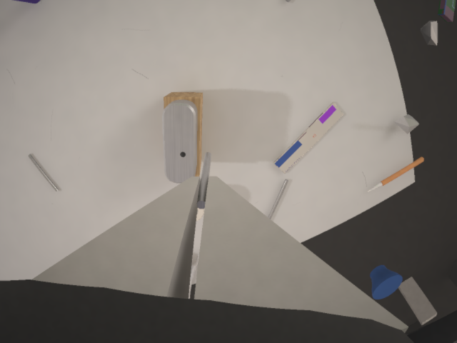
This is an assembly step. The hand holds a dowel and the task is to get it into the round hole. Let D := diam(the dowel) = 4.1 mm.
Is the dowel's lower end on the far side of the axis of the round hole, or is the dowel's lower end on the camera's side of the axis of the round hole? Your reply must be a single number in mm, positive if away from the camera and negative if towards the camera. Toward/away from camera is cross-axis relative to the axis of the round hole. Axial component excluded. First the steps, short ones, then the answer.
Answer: Tip at (208, 155), round hole at (182, 154)
Gap along the axis ≈ 33.5 mm
Pushed straight in, it lands at (209, 139)
Its miss has a component of 20.8 px towards the camera
Scale that way ≈ 1.26 px/mm
Offset = 20.8 / 1.26 = 16.5 mm
Answer: -16.5
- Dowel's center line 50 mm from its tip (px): (202, 196)
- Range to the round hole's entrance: 19.1 cm
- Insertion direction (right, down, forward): [-0.05, -0.41, 0.91]
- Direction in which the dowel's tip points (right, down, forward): [-0.02, -0.42, 0.91]
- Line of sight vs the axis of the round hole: 22°
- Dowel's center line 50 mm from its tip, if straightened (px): (205, 195)
